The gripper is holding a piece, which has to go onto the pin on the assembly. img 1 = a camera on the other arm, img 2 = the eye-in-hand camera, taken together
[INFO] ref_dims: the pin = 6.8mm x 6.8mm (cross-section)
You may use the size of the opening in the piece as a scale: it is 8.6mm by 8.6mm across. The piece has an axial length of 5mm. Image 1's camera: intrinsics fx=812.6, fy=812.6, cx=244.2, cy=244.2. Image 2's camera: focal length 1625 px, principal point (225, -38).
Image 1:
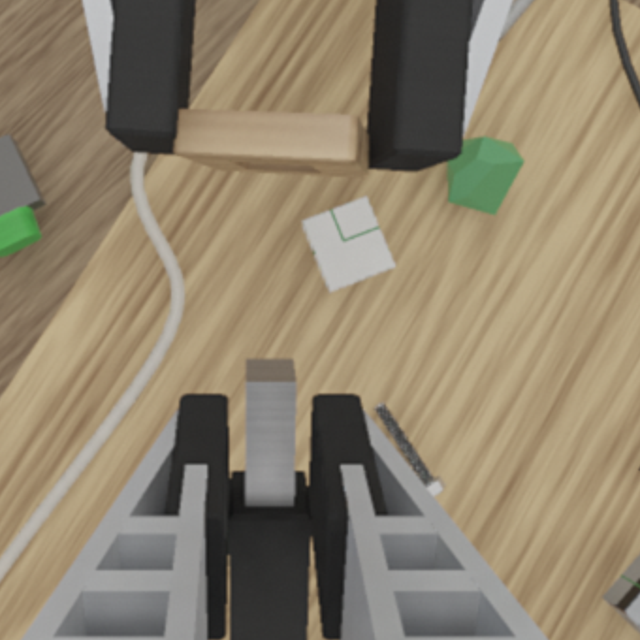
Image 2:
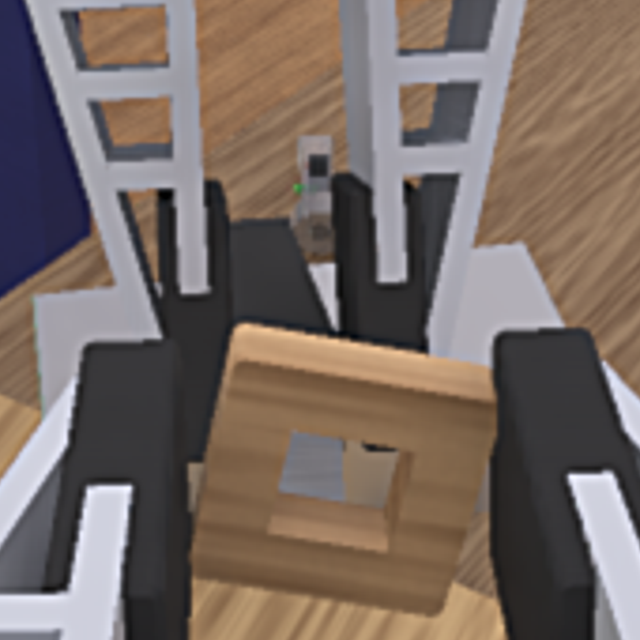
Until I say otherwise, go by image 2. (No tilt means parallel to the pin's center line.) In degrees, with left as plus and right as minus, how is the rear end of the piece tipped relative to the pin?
+8°

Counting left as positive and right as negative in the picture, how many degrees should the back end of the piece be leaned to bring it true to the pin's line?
-8°

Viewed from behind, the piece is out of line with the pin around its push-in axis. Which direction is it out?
Clockwise

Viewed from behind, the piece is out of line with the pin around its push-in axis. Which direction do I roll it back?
Counterclockwise

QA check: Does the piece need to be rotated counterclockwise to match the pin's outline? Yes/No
Yes

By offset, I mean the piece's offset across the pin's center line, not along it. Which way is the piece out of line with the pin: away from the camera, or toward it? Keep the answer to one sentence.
It is out of line toward the camera.

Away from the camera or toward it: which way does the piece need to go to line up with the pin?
away

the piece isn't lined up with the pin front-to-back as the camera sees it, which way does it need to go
back, away from the camera

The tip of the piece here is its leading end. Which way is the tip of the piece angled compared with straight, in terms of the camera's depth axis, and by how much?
Toward the camera, 17°

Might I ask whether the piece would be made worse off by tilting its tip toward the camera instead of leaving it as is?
Yes

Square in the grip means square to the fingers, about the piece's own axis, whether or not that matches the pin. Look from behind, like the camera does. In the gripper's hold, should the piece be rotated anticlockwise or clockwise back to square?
It should be rotated anticlockwise by 13 degrees.

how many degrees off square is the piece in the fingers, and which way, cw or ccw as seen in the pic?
13° cw

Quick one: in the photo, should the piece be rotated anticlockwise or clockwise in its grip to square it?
It should be rotated anticlockwise in its grip.
